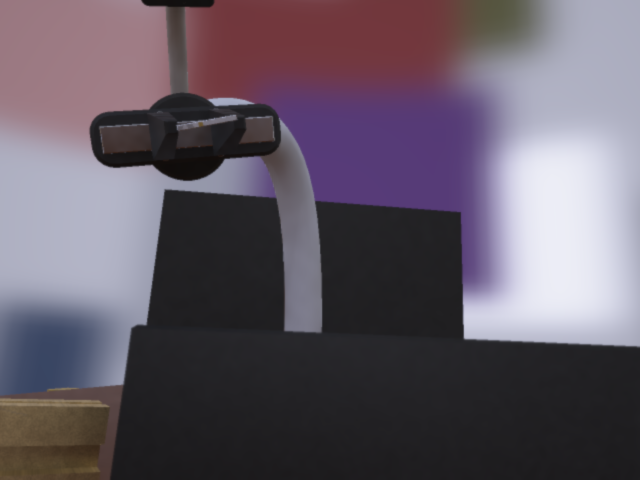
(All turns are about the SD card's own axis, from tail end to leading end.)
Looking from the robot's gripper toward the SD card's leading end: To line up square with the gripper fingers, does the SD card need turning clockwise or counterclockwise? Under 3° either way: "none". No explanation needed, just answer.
counterclockwise
